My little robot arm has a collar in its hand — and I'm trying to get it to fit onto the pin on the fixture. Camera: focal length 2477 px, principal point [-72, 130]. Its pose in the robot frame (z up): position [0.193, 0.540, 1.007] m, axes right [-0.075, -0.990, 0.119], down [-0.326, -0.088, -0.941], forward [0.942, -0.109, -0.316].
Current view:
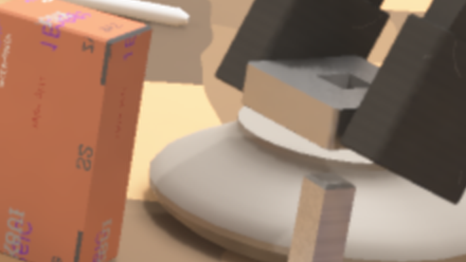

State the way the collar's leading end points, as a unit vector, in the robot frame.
[0.00, 0.00, -1.00]
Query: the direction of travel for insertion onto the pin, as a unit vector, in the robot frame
[0.00, 0.00, -1.00]
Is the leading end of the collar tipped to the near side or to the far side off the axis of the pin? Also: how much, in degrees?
0°
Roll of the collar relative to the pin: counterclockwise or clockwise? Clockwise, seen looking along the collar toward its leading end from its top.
Counterclockwise
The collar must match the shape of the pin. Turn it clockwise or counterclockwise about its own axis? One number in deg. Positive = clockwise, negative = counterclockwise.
+4
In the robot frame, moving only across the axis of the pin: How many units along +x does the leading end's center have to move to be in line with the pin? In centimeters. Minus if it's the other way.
-0.06
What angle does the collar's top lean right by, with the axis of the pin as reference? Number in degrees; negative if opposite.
0
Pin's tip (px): [330, 178]
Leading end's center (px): [339, 122]
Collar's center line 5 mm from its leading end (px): [344, 95]
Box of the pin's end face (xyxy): [309, 172, 351, 184]
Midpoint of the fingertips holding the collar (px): [331, 139]
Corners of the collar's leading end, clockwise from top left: [238, 103], [349, 95], [441, 142], [327, 152]
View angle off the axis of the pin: 72°
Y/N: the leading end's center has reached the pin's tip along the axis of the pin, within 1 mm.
No
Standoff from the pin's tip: 1.01 cm
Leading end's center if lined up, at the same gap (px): [340, 123]
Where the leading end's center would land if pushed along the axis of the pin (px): [329, 177]
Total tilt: 0°
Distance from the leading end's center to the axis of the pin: 0.07 cm
